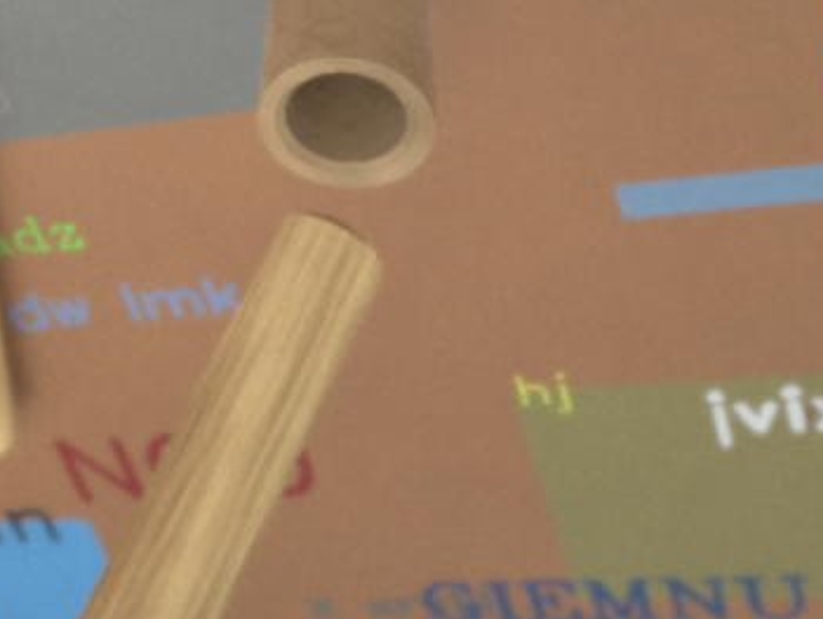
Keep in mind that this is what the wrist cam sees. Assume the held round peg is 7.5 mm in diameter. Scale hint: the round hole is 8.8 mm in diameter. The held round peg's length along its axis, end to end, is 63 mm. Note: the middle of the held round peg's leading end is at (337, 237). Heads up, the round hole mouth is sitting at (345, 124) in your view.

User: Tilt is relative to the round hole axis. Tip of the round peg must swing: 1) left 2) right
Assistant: 1
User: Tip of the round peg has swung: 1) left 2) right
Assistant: 2
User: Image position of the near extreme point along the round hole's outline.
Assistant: (347, 78)
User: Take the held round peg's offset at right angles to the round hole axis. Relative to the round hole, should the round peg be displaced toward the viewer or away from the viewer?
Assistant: Toward the viewer
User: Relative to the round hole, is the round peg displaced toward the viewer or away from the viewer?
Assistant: Away from the viewer
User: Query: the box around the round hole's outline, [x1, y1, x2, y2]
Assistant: [283, 78, 407, 169]
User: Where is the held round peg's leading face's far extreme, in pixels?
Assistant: (341, 257)
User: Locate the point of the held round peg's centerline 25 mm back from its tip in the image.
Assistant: (170, 578)
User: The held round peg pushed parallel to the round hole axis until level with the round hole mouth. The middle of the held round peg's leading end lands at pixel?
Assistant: (341, 153)
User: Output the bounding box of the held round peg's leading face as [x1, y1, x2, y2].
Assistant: [300, 212, 376, 263]
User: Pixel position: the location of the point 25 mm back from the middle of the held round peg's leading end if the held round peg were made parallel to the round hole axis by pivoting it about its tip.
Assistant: (322, 573)
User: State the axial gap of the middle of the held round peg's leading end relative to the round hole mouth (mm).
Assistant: 8 mm
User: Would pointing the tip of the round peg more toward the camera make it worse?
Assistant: Yes
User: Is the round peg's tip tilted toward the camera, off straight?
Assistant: Yes.
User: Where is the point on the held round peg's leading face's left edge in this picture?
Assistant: (300, 220)
